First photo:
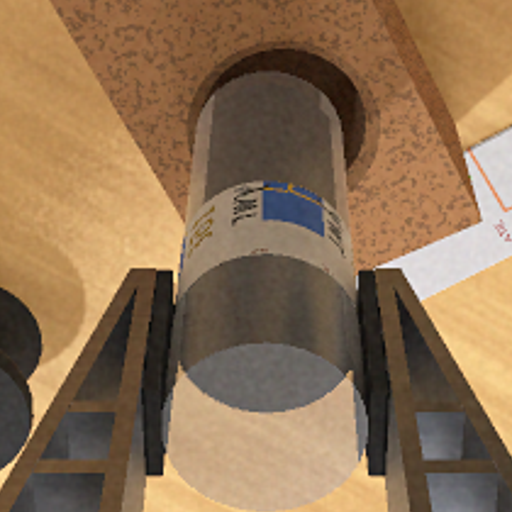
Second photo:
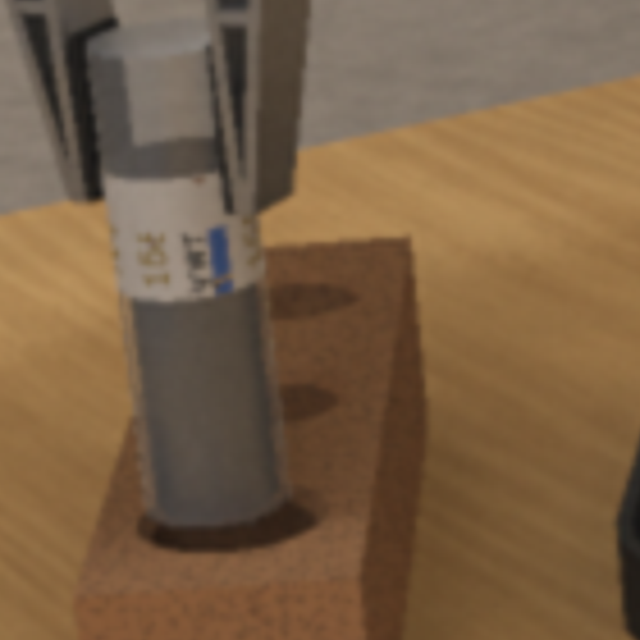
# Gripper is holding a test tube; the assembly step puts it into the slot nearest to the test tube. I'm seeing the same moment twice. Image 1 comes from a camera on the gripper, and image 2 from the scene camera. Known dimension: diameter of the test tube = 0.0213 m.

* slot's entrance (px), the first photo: (283, 131)
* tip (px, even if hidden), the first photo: (268, 136)
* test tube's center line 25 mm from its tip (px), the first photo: (267, 217)
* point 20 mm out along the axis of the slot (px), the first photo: (285, 193)
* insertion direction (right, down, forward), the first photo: [0.00, -0.45, 0.89]
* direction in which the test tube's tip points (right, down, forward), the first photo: [0.01, -0.45, 0.89]
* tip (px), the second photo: (219, 506)
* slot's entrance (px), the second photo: (232, 517)
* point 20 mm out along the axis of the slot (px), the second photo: (218, 388)
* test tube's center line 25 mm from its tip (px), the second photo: (199, 345)
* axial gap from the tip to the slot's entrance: 1.6 mm
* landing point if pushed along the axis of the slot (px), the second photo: (220, 515)
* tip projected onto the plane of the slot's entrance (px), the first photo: (268, 131)
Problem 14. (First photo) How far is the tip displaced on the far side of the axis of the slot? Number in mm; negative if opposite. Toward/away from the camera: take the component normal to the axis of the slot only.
0.1
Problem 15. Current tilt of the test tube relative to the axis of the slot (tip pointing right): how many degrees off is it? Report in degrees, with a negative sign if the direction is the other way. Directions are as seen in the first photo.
0
